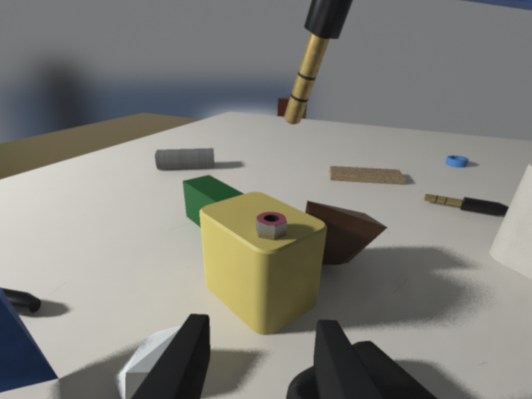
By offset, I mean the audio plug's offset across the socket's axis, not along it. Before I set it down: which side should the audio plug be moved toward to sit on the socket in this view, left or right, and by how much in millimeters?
Left, 6.0 millimeters
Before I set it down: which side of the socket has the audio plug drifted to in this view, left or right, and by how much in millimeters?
Right, 6.0 millimeters
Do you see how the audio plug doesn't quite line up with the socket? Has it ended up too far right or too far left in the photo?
It's ended up too far right.
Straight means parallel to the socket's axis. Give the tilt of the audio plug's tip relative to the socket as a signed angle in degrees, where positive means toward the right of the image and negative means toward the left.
-14°
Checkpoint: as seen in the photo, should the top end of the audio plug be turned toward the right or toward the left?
left
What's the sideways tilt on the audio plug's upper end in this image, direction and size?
Right, 14°
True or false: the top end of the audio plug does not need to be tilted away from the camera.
False
